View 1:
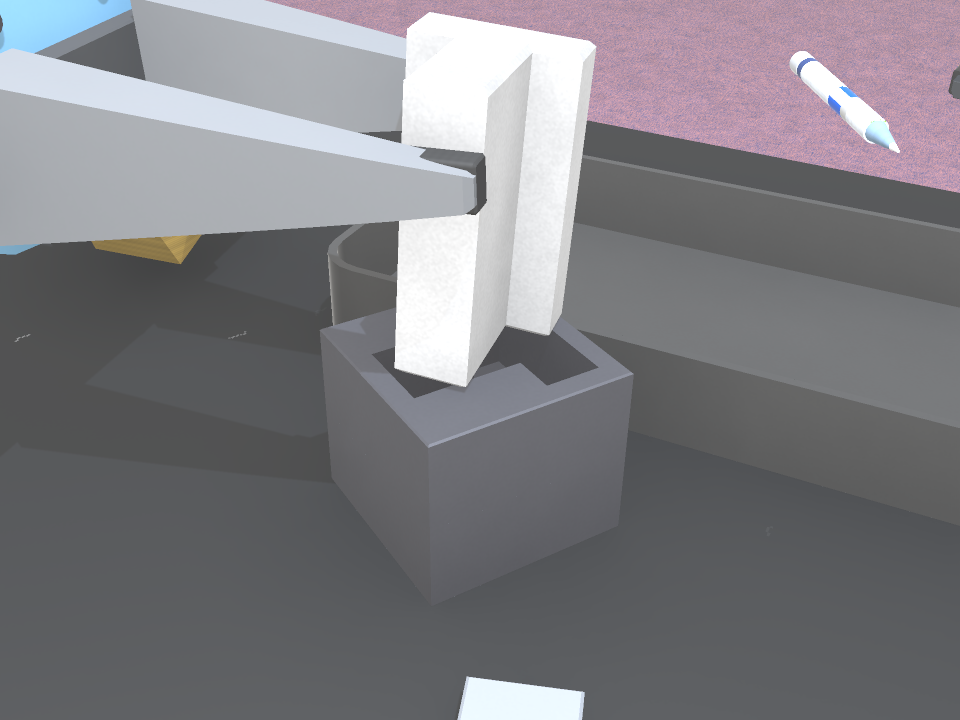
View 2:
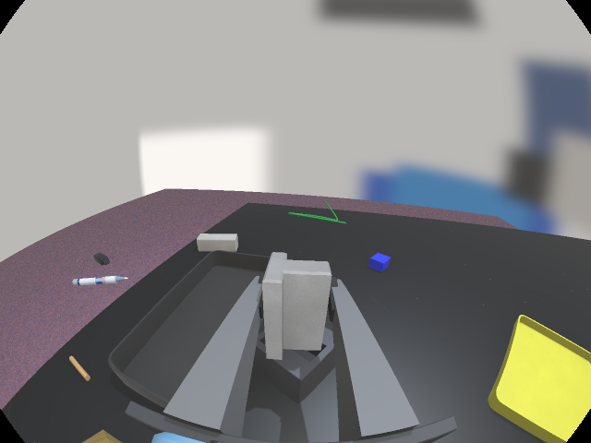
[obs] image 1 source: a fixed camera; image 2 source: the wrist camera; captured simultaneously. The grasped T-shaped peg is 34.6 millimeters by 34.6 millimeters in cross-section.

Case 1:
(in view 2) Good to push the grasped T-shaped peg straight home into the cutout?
Not yet. Swing the grasped T-shaped peg's tail end 3.6° towards the camera, pivoting on its tip. Roll it 39.2° clockwise, as seen from its tail end. Shift the grasped T-shaped peg 0.15 cm right and 0.34 cm away from the camera. Then guide it straight in.
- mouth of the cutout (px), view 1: [472, 349]
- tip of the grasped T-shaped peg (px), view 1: [459, 338]
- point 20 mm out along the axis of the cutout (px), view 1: [472, 265]
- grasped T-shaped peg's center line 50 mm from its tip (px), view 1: [475, 114]
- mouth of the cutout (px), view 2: [297, 340]
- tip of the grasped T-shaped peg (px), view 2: [295, 342]
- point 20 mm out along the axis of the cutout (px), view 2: [298, 321]
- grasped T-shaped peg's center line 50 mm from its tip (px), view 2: [298, 283]
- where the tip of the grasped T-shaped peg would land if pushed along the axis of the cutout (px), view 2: [294, 343]
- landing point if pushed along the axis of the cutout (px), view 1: [459, 343]

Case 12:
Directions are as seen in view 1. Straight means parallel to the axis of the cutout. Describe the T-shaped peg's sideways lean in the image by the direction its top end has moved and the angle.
Right, 3.4°

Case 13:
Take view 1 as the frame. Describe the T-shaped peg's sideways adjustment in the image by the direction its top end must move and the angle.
Left, 3.4°
